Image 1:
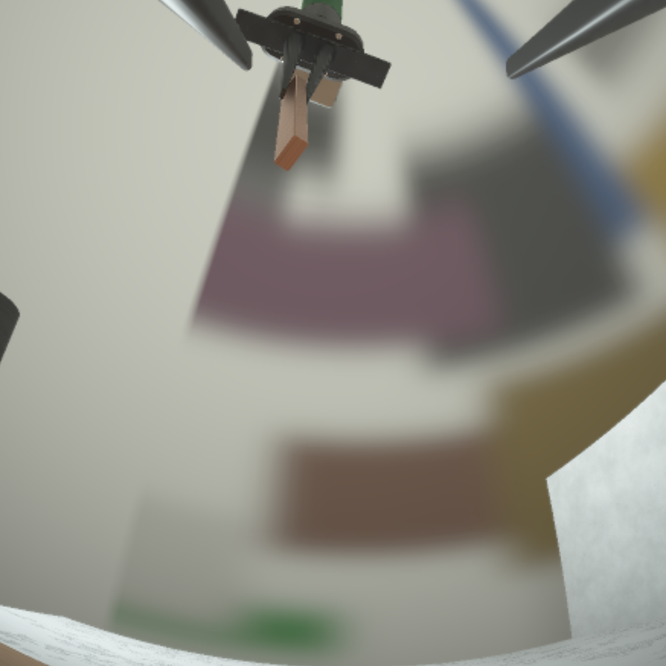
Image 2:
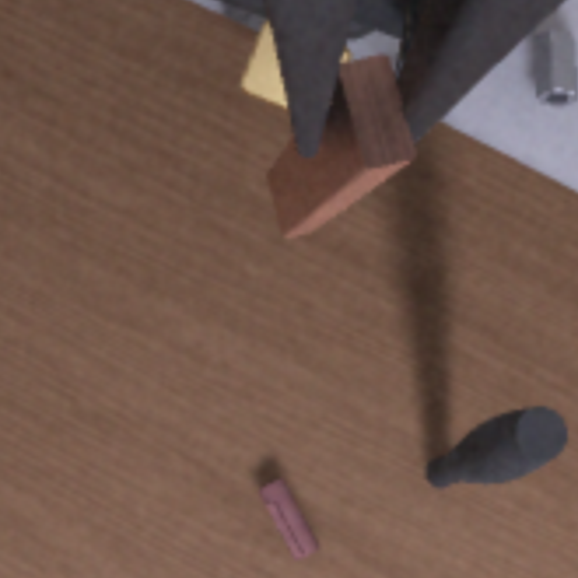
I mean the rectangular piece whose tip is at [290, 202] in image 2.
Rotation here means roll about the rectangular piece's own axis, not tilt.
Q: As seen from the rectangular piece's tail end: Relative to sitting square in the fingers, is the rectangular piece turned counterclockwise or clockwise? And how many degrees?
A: counterclockwise, 16 degrees
